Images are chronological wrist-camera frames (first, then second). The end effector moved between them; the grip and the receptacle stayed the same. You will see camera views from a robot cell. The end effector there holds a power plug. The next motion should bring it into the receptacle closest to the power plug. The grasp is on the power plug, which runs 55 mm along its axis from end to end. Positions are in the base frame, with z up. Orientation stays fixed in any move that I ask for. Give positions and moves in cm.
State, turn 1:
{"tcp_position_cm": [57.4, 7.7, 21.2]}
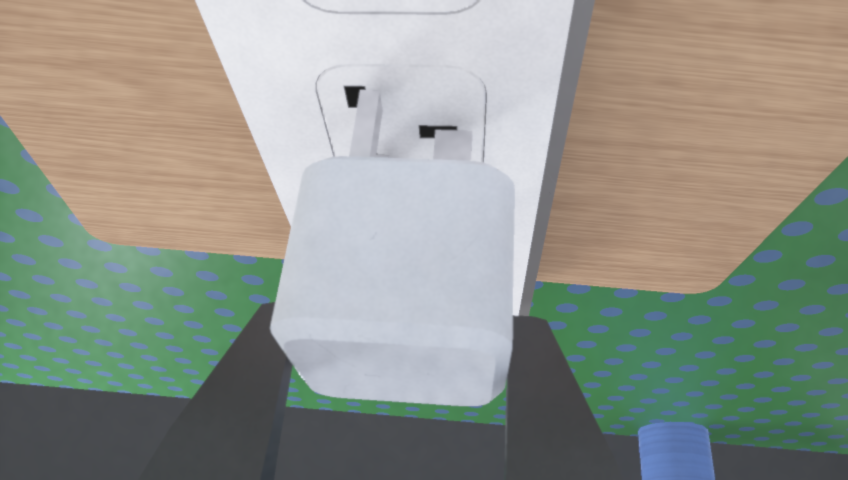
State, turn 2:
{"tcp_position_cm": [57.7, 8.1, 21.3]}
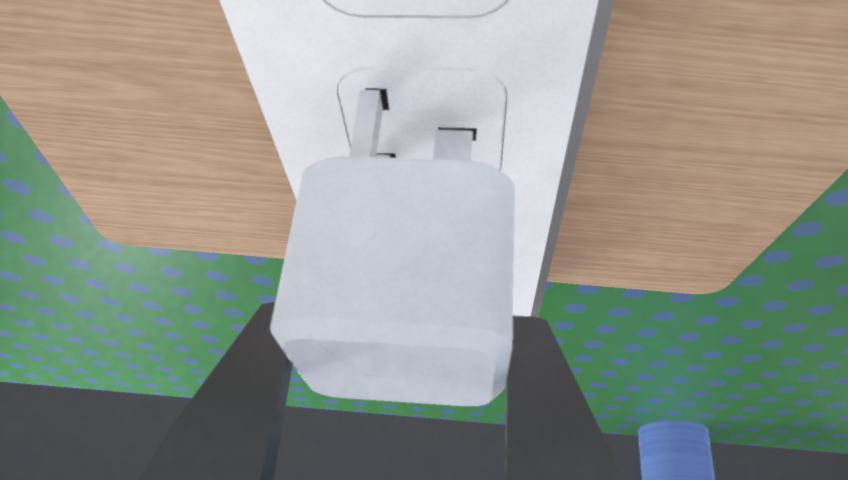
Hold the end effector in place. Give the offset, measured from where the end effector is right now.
[0.0, 0.0, 0.0]
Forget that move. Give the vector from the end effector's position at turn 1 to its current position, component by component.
[0.3, 0.4, 0.1]
